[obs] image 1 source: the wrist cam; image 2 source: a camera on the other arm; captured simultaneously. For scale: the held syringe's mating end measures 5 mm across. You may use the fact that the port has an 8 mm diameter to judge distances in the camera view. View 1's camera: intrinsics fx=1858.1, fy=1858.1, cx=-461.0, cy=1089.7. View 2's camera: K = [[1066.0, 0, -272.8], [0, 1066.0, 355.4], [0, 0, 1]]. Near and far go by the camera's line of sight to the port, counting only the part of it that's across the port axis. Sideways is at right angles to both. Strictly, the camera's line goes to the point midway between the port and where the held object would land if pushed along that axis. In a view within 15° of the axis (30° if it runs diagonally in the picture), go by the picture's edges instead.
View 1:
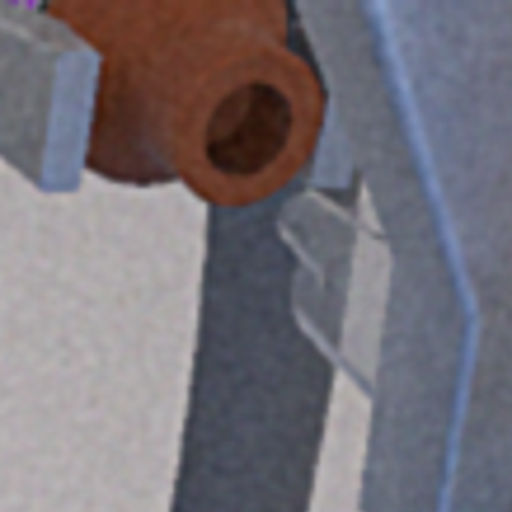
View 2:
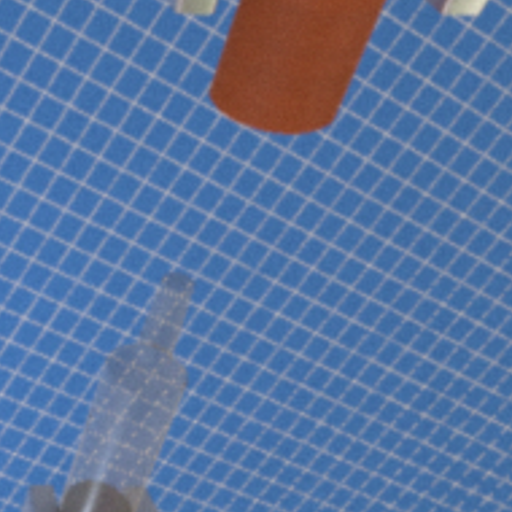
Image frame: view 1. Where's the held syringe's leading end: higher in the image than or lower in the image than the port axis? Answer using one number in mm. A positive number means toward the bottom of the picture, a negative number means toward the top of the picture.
0.8
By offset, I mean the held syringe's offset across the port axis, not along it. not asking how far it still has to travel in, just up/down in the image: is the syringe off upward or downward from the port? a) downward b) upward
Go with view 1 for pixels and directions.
a
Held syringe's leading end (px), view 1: (303, 216)
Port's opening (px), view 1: (248, 130)
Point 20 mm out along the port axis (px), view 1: (314, 187)
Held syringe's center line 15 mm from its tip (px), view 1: (362, 271)
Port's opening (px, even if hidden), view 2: (270, 105)
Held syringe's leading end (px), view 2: (179, 281)
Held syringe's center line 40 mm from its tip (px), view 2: (106, 481)
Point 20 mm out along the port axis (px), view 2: (216, 246)
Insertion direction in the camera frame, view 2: [0.00, -0.73, -0.68]
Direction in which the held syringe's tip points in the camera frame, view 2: [0.00, -0.73, -0.68]
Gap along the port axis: 26.2 mm
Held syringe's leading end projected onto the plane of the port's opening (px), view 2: (244, 101)
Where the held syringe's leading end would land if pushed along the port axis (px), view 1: (217, 139)
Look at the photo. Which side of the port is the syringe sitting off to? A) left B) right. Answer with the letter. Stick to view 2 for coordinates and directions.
A
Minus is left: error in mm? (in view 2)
-2.7 mm
